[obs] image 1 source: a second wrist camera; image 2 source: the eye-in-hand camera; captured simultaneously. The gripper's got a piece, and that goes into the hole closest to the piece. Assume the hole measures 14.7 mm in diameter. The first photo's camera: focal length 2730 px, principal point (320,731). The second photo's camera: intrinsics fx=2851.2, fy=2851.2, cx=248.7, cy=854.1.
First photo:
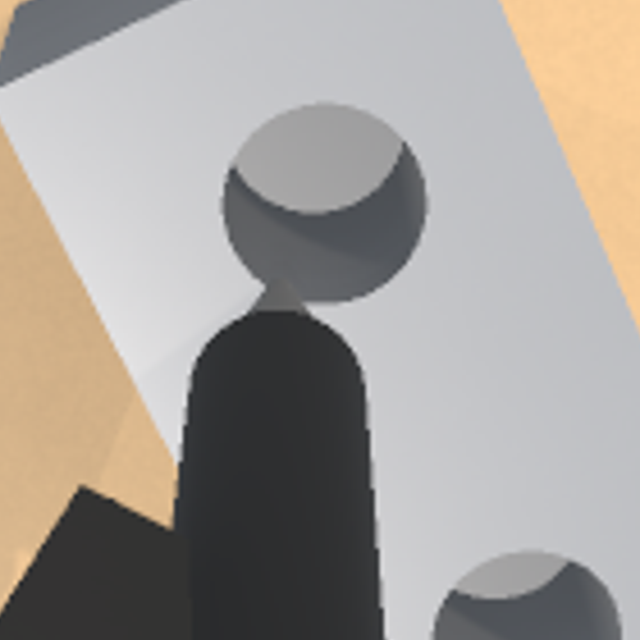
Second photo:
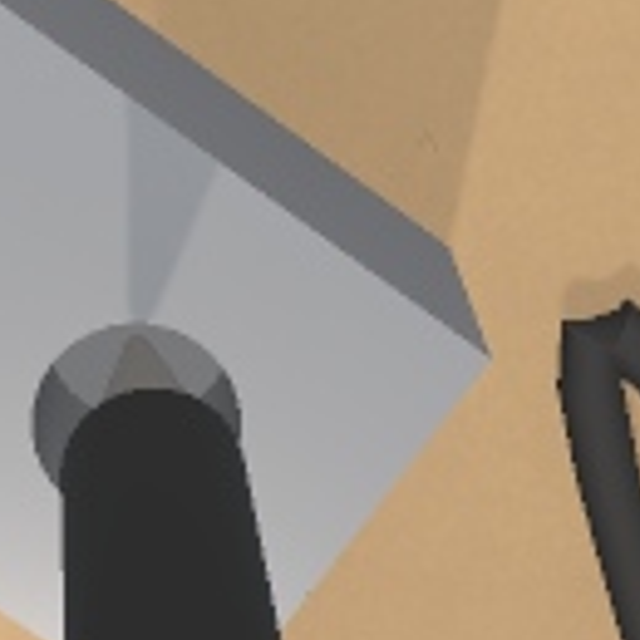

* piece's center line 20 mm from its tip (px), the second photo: (149,444)
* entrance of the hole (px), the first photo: (324,205)
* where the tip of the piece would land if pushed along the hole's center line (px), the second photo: (138,337)
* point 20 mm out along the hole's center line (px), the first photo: (334,286)
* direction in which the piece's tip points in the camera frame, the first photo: [-0.01, -0.41, 0.91]
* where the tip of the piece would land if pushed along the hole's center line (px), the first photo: (279,279)
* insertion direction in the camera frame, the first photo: [-0.03, -0.44, 0.90]
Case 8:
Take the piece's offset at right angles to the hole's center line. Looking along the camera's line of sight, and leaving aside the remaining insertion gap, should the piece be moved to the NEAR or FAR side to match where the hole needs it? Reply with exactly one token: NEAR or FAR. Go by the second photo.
FAR
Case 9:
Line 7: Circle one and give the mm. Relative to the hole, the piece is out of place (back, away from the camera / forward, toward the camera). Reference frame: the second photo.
Forward, toward the camera, 6.4 mm
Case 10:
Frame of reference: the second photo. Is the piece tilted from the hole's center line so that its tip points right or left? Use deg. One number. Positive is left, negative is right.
2
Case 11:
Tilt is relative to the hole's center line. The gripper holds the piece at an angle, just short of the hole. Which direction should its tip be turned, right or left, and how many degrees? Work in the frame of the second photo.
Right, 2 degrees
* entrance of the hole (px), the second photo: (136,425)
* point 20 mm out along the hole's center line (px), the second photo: (135,521)
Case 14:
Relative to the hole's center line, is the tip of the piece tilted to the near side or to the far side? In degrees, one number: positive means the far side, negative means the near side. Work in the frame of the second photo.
-1
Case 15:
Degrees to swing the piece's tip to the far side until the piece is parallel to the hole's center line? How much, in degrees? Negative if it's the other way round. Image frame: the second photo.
1
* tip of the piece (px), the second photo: (137,347)
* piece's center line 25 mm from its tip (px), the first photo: (277,391)
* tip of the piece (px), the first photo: (280,290)
